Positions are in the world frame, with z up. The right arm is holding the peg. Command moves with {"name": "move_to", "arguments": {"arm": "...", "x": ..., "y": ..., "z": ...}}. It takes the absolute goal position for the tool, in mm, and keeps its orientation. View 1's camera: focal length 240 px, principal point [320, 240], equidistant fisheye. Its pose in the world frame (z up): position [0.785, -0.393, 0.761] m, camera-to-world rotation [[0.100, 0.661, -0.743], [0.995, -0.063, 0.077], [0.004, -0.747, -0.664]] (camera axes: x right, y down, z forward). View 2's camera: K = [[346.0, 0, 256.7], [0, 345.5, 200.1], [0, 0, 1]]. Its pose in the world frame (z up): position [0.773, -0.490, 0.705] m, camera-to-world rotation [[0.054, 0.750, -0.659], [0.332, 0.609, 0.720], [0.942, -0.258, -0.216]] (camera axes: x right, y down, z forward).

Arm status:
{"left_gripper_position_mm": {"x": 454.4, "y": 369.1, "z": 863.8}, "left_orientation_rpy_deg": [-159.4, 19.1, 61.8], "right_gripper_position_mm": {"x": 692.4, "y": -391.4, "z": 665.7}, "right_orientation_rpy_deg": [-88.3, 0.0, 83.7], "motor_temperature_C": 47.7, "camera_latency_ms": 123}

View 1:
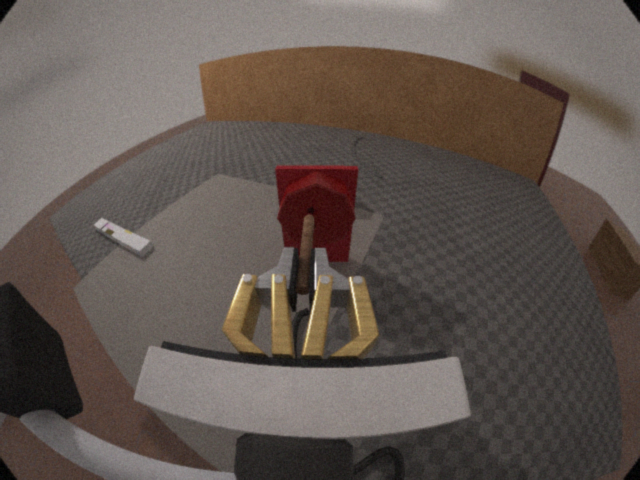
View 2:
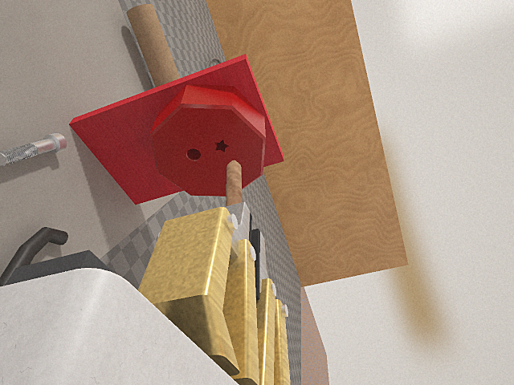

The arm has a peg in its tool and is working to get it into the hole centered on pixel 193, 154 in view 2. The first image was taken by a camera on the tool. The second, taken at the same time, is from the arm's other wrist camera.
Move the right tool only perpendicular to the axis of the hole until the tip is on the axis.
{"name": "move_to", "arguments": {"arm": "right", "x": 692.4, "y": -391.1, "z": 642.0}}
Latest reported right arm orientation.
[-88.3, 0.0, 83.7]
